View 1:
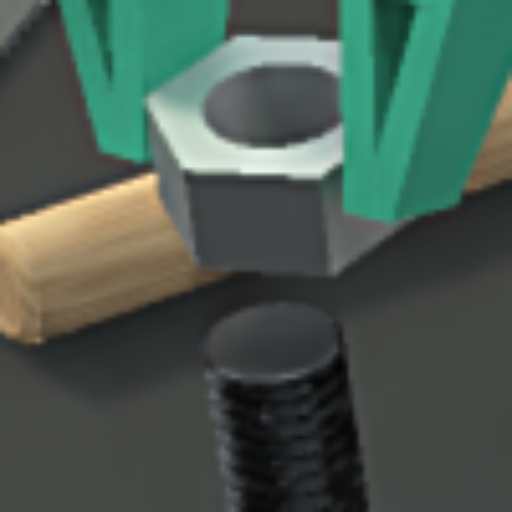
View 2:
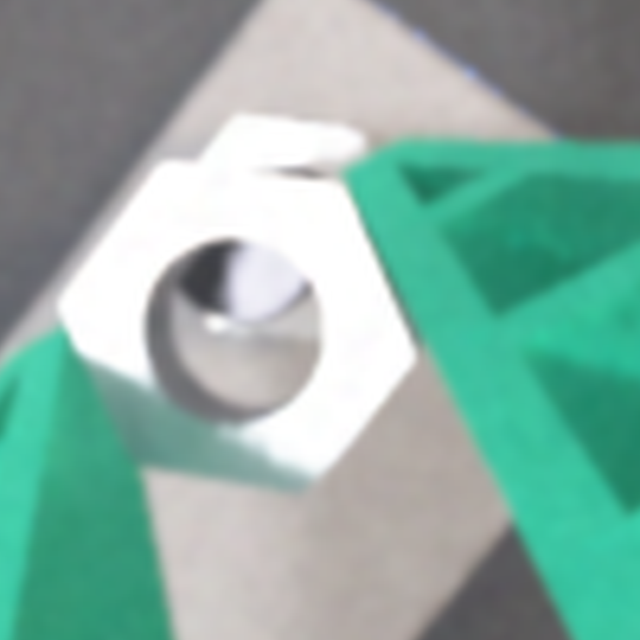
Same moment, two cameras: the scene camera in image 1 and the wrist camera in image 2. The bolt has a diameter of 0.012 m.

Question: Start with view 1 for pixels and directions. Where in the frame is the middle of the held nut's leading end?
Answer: (290, 206)

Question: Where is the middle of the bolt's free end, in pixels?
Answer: (271, 339)

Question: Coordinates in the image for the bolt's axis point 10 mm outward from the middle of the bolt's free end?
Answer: (256, 238)

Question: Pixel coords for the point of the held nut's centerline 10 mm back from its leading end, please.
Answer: (277, 107)

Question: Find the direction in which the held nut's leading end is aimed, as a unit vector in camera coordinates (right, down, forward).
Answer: [0.20, 0.84, 0.50]

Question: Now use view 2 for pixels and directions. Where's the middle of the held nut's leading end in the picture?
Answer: (259, 316)

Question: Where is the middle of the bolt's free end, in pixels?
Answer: (239, 246)

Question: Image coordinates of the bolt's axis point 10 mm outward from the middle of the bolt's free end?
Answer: (221, 253)

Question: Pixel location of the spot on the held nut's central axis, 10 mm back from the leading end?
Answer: (233, 329)

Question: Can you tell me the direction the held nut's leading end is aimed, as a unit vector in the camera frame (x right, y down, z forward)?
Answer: [0.27, -0.01, 0.96]

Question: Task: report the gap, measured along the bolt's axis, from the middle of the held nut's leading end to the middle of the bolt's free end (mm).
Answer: 10.2 mm

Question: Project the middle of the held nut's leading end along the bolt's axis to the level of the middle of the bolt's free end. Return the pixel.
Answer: (274, 305)

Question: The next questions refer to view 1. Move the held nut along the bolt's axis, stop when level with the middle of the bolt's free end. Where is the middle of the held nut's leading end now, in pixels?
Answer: (305, 309)

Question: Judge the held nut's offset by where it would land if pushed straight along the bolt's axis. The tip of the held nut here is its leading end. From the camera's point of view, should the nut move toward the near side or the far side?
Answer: Toward the near side.

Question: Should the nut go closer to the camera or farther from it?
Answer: Closer

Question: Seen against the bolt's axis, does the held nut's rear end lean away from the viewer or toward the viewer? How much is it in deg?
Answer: toward, 3 degrees

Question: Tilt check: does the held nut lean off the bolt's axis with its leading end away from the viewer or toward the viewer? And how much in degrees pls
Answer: away, 3 degrees

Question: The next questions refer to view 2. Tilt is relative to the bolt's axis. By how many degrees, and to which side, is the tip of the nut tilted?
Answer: 3° to the right

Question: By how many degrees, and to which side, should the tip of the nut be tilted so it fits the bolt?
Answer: 3° to the left

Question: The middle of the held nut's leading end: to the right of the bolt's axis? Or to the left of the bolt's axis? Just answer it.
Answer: right

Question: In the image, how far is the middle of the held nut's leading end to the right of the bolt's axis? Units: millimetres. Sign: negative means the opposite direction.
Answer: +2.6
